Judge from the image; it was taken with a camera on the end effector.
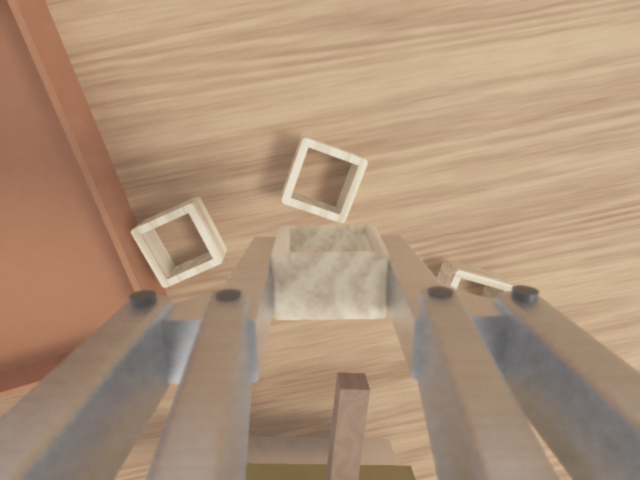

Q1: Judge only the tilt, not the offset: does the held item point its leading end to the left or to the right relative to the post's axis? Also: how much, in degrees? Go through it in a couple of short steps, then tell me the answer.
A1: Leading end at (328, 296)
10 mm back along its center line: (328, 261)
If it were straight, that would be at (332, 261)
The difference has a component of 3.5 px to the left
At about 3.78 px/mm, that's 3.5 / 3.78 = 0.9 mm
Its rear end leans asin(0.9 / 10) = 5° that way, so its leading end points to the right
=> 5° right
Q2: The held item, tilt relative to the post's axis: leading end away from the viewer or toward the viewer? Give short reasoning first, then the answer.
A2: Leading end at (328, 296)
10 mm back along its center line: (328, 261)
If it were straight, that would be at (332, 261)
The difference has a component of 0.4 px toward the viewer
At about 1.21 px/mm, that's 0.4 / 1.21 = 0.3 mm
Its rear end leans asin(0.3 / 10) = 2° that way, so its leading end points away from the viewer
=> Away
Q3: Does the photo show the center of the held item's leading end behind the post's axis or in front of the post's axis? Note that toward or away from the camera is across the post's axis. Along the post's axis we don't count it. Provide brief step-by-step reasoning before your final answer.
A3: Leading end at (328, 296), post at (353, 380)
Gap along the axis ≈ 35.8 mm
Pushed straight on, it lands at (317, 409)
Its miss has a component of 33.3 px toward the viewer
Scale that way ≈ 1.93 px/mm
Offset = 33.3 / 1.93 = 17.3 mm
=> In front
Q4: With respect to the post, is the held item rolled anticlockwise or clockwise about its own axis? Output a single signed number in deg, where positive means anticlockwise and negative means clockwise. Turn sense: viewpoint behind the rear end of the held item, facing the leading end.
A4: -4
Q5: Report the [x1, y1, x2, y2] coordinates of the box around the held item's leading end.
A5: [273, 277, 387, 320]
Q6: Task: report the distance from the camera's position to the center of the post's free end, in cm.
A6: 15.6 cm
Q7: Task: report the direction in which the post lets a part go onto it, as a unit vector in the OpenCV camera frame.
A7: [-0.09, 0.96, 0.27]
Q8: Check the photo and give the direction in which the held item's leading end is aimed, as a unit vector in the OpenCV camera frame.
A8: [0.01, 0.96, 0.29]
